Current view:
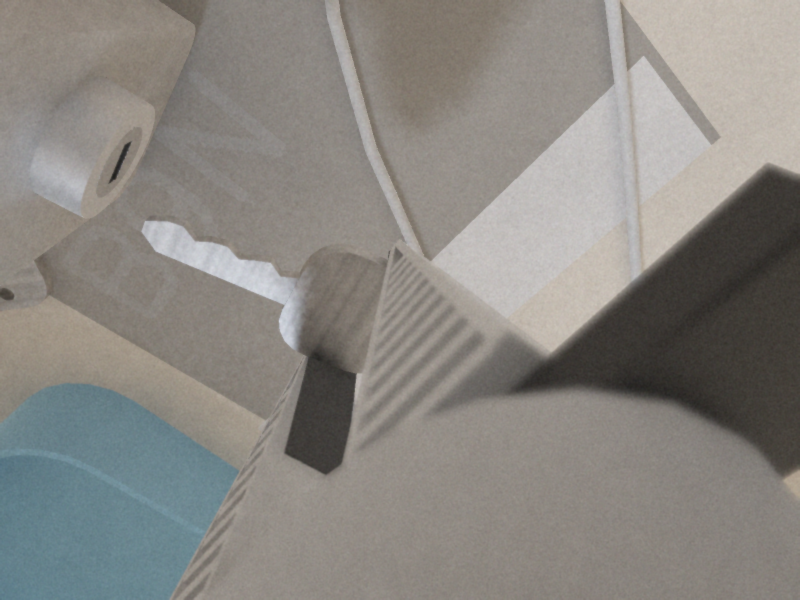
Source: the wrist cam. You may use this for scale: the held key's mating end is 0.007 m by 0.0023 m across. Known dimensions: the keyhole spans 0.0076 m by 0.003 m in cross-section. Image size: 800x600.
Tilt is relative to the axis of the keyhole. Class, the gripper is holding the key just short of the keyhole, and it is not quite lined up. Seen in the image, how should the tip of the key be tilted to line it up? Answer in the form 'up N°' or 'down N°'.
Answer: up 5.1°

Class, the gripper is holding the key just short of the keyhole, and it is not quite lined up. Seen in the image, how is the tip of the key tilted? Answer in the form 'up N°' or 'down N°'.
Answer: down 5.1°

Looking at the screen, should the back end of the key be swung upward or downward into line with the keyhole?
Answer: downward

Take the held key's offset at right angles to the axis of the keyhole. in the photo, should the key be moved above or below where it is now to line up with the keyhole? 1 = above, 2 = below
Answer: 1
